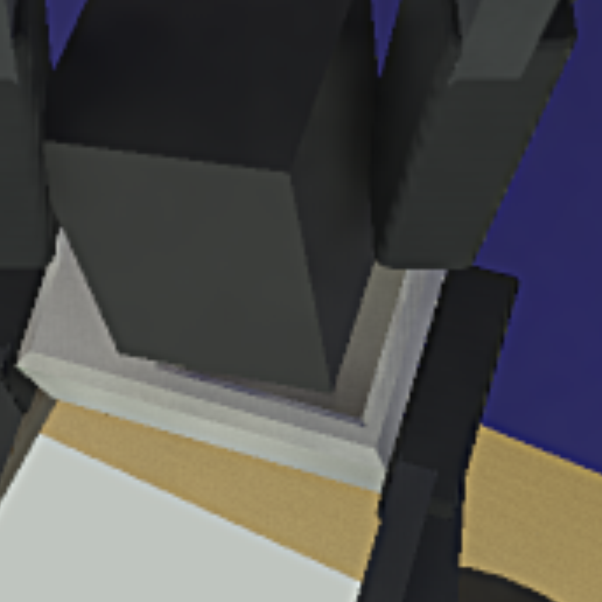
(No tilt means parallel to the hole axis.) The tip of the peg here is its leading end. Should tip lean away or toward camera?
away

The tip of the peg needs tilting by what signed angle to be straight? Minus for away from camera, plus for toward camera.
-19°

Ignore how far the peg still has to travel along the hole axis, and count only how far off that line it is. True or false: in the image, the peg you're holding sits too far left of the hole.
True

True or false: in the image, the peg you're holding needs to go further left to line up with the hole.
False

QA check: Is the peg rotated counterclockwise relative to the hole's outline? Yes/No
Yes

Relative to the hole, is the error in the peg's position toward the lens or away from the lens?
Toward the lens

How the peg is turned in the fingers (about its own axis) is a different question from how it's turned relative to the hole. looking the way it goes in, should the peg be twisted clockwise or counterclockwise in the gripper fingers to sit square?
counterclockwise
